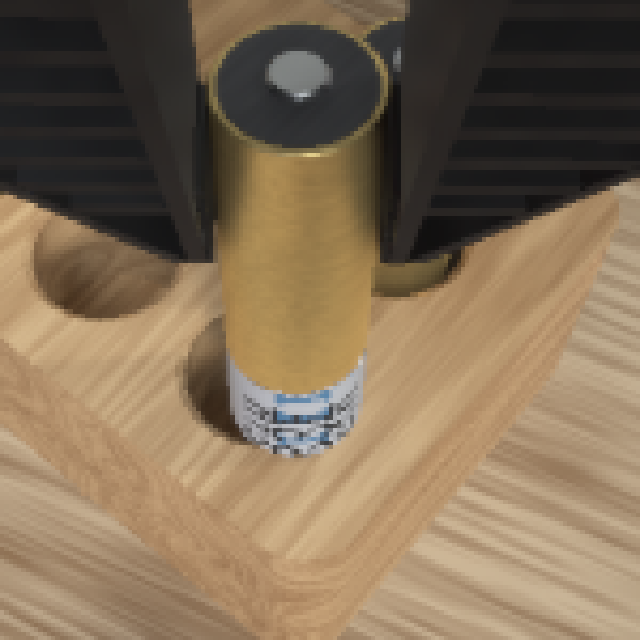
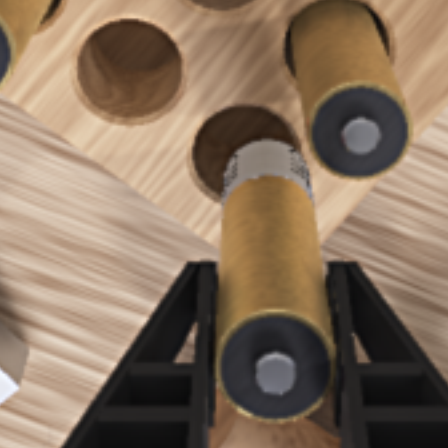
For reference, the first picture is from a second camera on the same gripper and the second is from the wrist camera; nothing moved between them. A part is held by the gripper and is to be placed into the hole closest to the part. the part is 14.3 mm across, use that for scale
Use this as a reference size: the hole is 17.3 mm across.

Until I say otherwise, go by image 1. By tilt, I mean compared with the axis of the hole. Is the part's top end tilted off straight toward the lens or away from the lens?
Away from the lens, 4 degrees.

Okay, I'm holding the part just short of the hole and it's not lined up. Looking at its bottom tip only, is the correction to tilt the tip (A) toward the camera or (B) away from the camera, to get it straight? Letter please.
B

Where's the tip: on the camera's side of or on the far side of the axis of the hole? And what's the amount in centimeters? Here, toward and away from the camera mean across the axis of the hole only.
camera's side, 0.41 cm

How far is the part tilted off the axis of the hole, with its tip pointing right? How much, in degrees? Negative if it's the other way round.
1

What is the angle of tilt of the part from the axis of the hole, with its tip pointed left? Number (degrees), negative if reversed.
-1
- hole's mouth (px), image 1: [261, 367]
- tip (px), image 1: [296, 398]
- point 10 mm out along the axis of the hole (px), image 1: [261, 324]
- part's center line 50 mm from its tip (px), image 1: [298, 83]
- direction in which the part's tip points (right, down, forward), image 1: [0.01, 0.54, 0.84]
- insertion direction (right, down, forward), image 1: [0.00, 0.48, 0.88]
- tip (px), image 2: [267, 180]
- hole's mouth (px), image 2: [244, 156]
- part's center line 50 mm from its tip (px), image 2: [275, 368]
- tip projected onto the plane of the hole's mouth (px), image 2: [267, 178]
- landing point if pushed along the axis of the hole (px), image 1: [295, 401]
